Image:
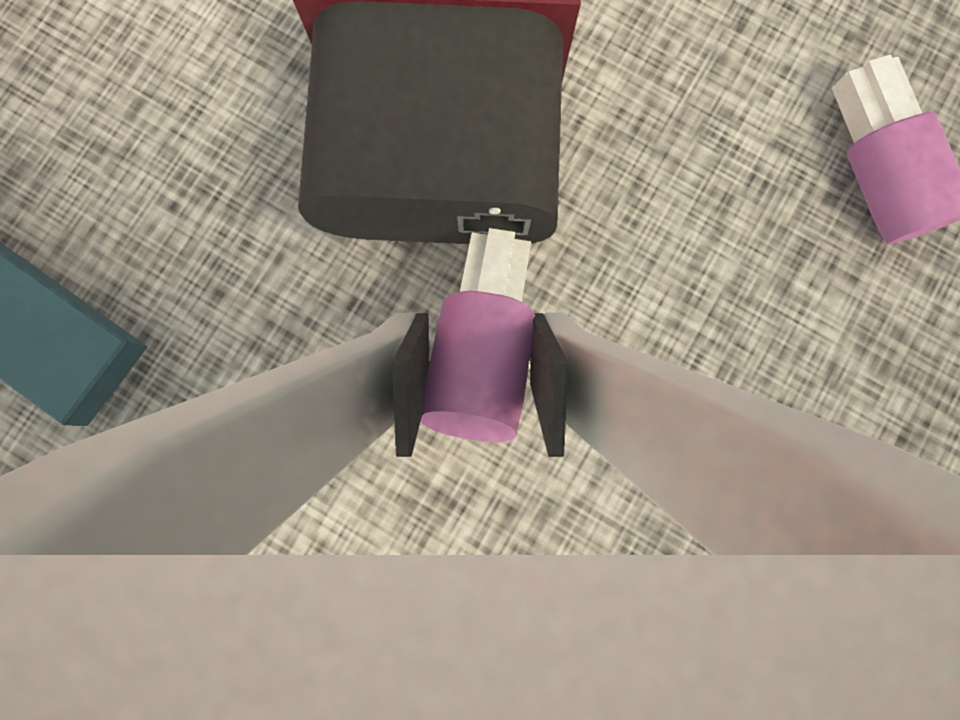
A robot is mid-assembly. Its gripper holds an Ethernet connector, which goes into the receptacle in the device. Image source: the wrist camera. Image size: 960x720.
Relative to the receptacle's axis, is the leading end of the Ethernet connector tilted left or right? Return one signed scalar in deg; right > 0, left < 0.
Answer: +7

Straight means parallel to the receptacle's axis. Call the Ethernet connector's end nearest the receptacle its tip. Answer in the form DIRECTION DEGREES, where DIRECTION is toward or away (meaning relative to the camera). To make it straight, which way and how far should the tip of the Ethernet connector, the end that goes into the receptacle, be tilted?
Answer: toward 17

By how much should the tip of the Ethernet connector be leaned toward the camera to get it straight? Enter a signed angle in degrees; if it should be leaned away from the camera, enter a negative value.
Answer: 17°

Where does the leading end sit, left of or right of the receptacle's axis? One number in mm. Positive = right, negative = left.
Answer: +2

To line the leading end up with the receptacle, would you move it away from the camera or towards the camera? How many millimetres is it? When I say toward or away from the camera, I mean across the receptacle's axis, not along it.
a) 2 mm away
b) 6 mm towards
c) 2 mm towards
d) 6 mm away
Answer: c
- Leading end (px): x=500, y=245
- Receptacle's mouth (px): x=493, y=225
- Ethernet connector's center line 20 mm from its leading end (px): x=484, y=334
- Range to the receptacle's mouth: 12.3 cm
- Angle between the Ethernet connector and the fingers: 50°
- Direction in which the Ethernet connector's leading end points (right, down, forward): [0.16, -0.90, 0.41]
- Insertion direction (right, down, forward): [0.04, -0.99, 0.12]
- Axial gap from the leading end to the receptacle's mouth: 3 mm
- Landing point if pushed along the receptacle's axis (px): x=501, y=229
